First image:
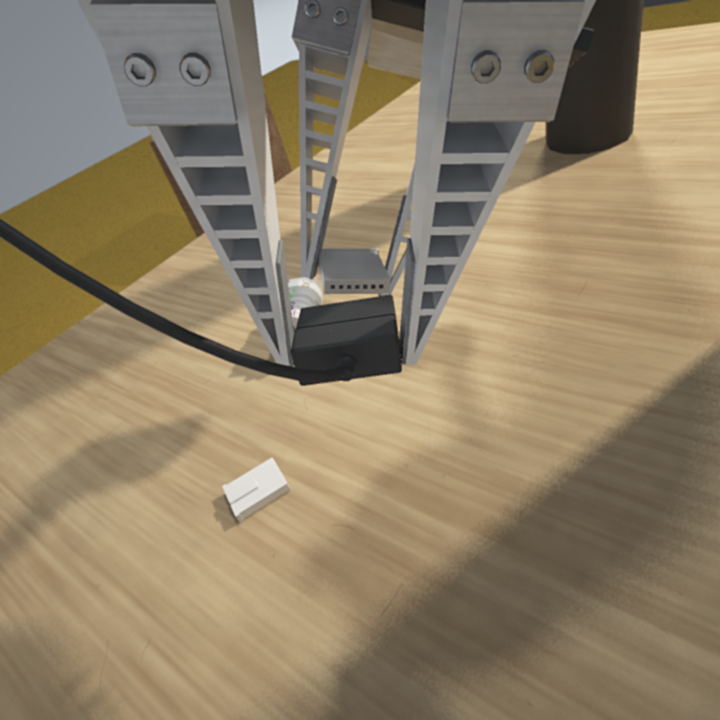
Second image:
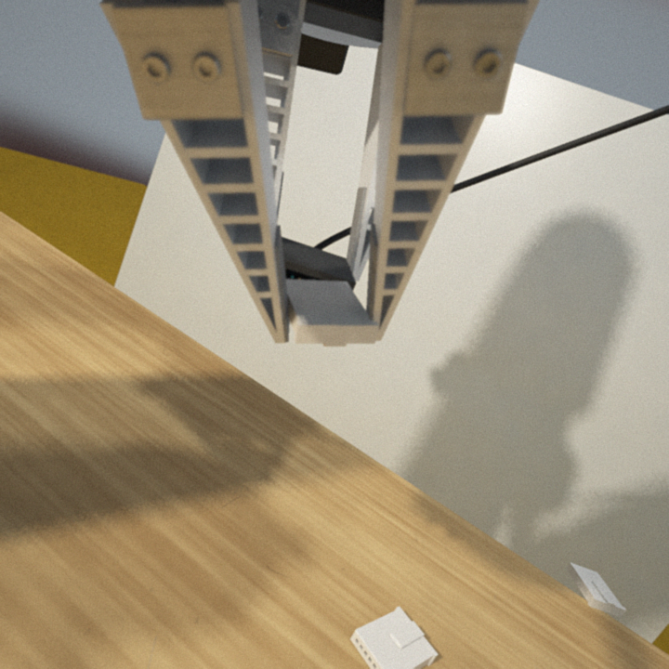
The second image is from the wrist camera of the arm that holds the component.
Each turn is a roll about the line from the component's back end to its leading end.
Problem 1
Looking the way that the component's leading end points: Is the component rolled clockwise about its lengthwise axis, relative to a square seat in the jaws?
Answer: Yes
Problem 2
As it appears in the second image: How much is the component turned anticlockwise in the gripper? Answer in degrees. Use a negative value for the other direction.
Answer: -10
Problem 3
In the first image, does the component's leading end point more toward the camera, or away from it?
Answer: Toward
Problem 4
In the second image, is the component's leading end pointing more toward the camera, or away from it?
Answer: Away
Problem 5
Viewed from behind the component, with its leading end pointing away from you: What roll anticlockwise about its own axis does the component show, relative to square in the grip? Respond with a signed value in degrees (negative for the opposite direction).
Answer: -10
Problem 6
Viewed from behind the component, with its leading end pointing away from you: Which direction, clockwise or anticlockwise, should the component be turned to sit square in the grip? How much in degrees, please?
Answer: Anticlockwise, 10°
